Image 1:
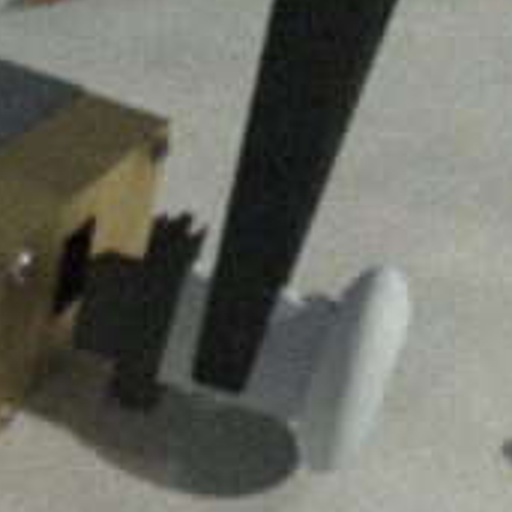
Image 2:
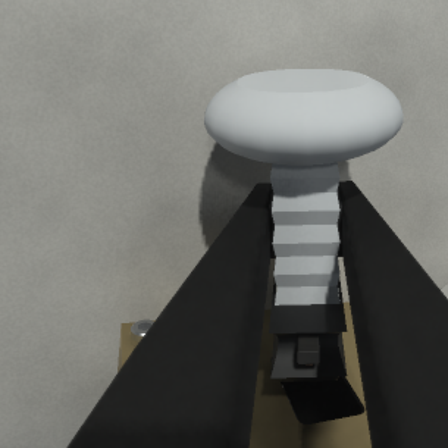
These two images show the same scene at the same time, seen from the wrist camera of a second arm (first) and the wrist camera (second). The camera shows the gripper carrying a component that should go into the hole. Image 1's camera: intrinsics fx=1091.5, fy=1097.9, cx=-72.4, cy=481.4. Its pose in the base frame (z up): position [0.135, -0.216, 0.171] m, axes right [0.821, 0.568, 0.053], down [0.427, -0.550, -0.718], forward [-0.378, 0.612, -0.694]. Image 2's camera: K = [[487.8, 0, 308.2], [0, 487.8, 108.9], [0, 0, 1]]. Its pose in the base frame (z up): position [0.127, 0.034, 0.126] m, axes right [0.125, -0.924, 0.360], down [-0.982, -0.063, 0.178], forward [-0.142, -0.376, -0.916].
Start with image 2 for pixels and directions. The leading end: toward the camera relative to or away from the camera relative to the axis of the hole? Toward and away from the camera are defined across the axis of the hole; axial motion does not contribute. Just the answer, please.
Away

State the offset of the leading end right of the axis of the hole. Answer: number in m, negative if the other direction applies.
-0.0028

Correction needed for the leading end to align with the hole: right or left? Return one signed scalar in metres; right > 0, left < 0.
0.0028

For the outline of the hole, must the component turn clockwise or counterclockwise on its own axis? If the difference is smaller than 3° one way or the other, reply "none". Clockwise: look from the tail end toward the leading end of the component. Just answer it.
Counterclockwise

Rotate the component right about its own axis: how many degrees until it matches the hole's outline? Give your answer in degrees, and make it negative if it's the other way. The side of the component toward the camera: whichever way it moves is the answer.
20

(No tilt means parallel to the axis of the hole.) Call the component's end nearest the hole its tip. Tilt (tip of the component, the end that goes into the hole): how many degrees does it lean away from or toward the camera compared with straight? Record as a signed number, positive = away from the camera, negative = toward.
6°

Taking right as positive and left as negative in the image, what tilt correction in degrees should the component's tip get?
-8°

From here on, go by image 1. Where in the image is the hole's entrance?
[74, 267]

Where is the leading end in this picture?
[87, 296]

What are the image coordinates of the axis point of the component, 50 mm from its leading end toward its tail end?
[301, 357]

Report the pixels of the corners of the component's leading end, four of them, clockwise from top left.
[89, 258], [105, 249], [84, 332], [68, 344]

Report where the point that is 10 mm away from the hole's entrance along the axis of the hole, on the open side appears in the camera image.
[112, 283]

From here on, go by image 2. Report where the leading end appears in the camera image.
[308, 349]

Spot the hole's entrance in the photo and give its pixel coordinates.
[315, 382]

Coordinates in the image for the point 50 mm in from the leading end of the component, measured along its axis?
[304, 157]

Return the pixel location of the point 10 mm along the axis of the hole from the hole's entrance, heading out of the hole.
[320, 344]

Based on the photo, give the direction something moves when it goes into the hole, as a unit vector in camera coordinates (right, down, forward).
[-0.13, 0.98, 0.14]

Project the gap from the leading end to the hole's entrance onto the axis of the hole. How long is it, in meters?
0.0045 m

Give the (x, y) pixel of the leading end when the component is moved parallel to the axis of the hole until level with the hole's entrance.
[306, 365]

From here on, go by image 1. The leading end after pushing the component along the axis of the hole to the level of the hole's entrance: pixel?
[70, 289]

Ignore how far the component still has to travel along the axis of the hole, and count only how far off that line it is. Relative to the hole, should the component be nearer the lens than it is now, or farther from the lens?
Nearer

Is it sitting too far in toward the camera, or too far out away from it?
Too far out away from it
